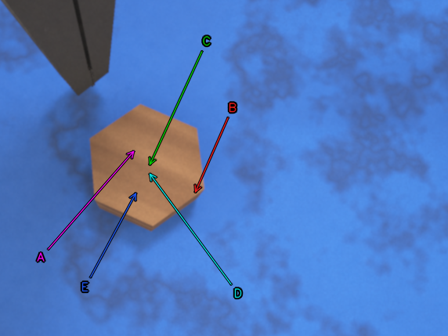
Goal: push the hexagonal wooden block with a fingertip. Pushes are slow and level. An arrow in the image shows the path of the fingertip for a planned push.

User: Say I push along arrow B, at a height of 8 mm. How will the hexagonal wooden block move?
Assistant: It slides, and turns clockwise by about 35° (seen from above).
